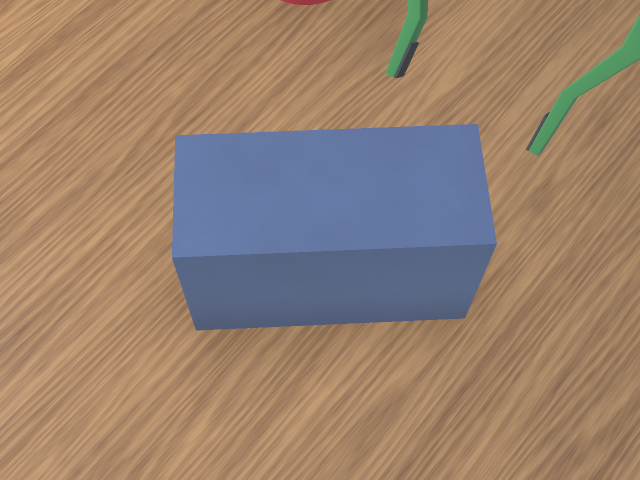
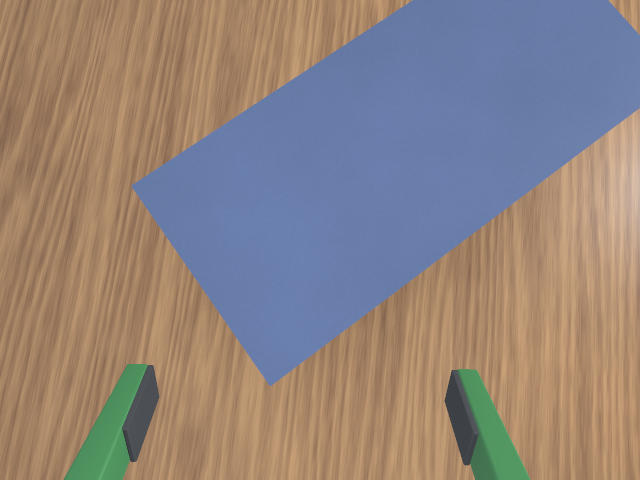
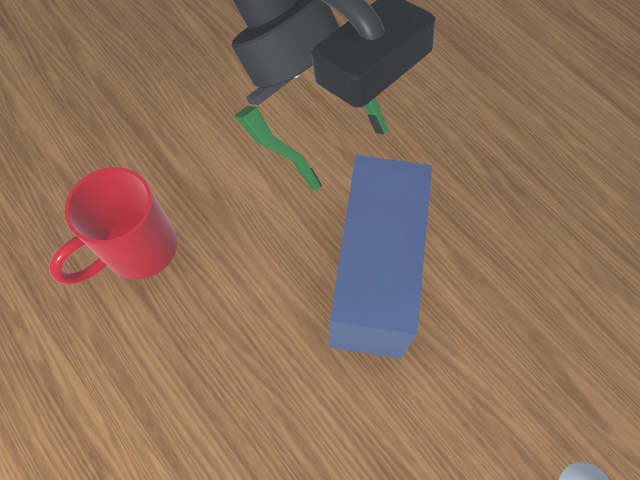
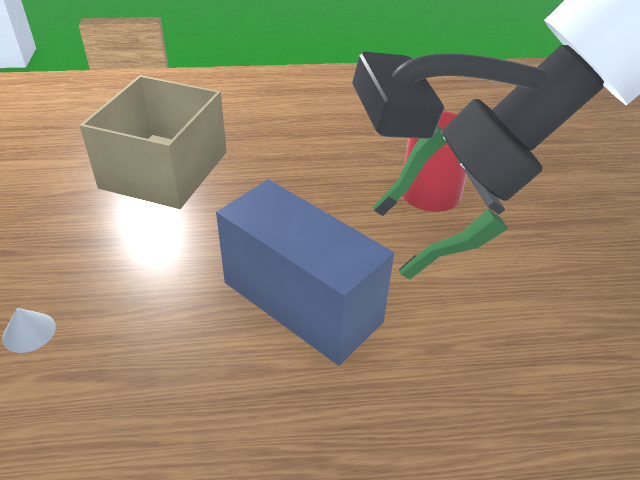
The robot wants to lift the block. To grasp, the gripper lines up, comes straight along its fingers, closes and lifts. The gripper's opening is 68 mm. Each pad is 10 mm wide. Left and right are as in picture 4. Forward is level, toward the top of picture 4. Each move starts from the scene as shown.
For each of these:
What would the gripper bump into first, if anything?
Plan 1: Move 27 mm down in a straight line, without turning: Nothing
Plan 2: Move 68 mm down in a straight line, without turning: Nothing
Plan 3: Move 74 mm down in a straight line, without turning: Nothing
